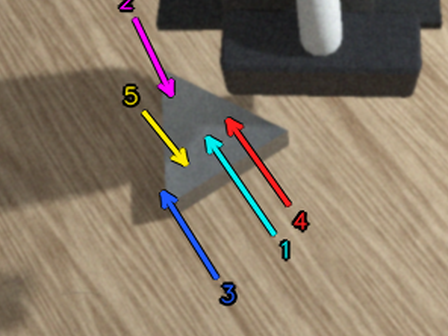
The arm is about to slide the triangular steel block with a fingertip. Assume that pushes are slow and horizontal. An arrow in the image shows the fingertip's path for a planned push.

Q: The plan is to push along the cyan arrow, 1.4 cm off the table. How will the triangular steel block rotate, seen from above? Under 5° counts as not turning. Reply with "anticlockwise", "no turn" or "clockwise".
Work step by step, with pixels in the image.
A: The push goes from (273, 233) to (208, 138).
In the image, it goes mostly up.
The center of mass is at (207, 139).
The push's line passes through the center of mass.
Pushing up, through the center of mass, slides it with almost no turn.
Answer: no turn
